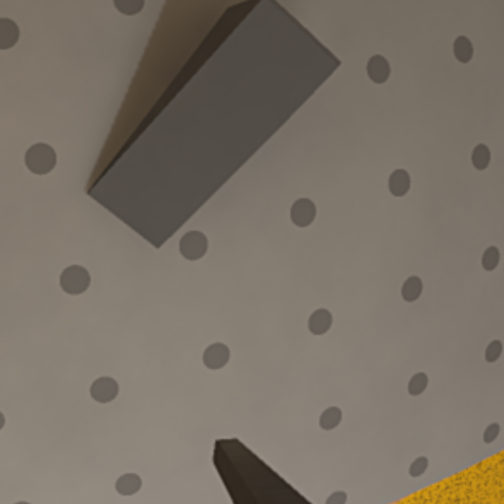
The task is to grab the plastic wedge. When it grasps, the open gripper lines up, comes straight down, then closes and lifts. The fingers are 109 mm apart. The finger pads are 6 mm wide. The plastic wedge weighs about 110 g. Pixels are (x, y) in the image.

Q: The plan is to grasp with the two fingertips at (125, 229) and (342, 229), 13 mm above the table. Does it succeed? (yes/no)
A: no
